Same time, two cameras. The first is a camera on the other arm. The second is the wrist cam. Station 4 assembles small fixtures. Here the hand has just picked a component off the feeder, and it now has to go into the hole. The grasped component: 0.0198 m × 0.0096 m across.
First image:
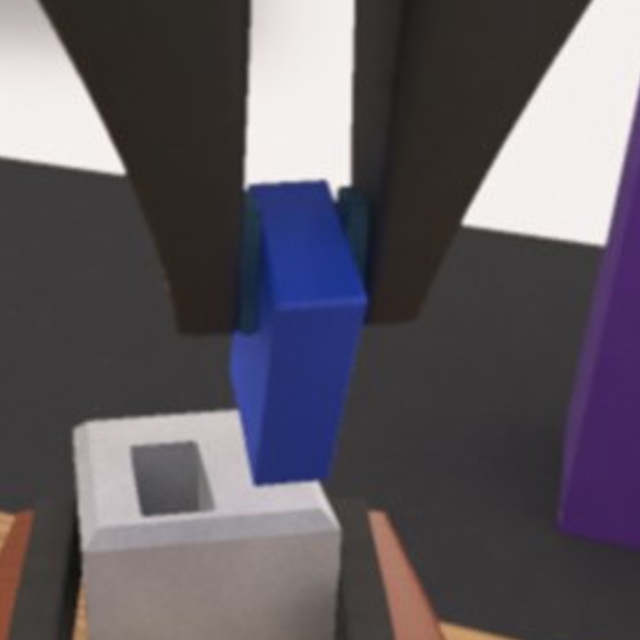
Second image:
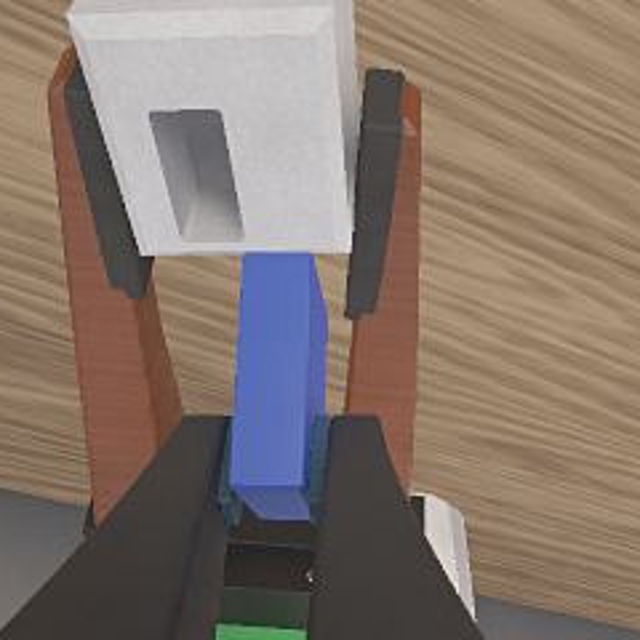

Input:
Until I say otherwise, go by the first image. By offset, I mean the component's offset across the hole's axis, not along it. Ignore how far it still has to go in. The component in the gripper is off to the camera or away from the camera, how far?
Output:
To the camera, 7.4 mm.
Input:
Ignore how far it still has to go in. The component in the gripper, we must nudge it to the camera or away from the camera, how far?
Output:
Away from the camera, 7.4 mm.
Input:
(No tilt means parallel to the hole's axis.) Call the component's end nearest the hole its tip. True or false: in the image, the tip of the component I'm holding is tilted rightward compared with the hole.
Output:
False
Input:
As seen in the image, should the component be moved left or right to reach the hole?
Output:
Left
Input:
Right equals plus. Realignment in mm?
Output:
-14.5 mm
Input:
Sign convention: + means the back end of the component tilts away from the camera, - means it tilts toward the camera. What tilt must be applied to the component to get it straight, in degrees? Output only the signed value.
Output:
+26
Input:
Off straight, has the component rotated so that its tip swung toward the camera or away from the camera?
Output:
Away from the camera
